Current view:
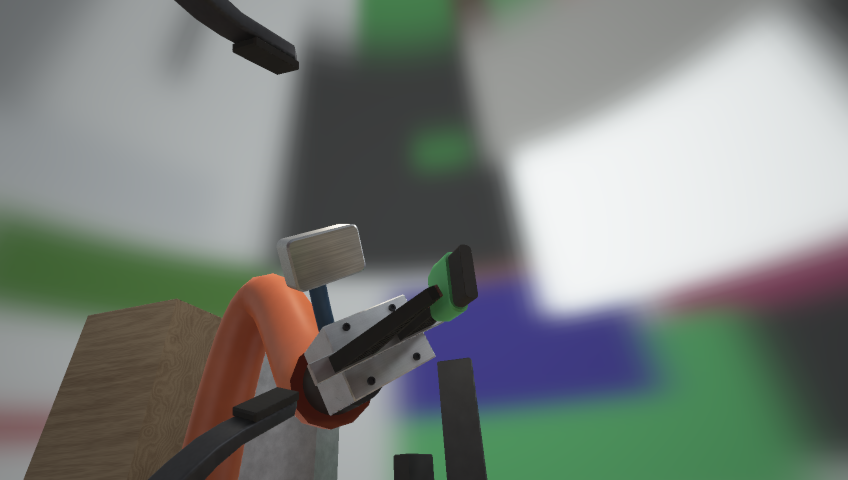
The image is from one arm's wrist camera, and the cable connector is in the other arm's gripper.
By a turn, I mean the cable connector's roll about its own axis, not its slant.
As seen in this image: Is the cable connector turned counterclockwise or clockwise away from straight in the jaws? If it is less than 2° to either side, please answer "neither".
clockwise
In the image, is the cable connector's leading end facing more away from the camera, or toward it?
toward
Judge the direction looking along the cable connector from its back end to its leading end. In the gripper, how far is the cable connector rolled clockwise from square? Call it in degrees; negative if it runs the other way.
-27
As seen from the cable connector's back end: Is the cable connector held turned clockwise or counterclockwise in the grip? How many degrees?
counterclockwise, 27°
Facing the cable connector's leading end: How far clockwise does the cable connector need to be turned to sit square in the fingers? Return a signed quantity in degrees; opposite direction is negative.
-27
